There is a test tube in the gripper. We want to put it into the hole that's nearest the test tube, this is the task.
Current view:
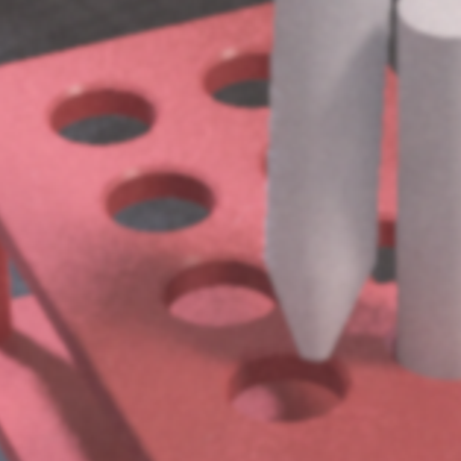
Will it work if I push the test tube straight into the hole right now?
No. Swing the test tube's tail end 3 deg left and 18 deg closer to the camera, pivoting on its tip. Shift the test tube 3.2 mm left and 4.3 mm closer to the camera. Then slide it straight in.
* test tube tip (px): (314, 355)
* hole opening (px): (286, 383)
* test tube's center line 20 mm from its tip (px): (323, 179)
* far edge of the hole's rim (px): (285, 348)
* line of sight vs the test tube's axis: 72 deg
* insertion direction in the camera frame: [0.05, 0.73, 0.68]
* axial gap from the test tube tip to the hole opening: 0.6 mm
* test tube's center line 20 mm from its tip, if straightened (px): (312, 203)
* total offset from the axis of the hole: 5.3 mm
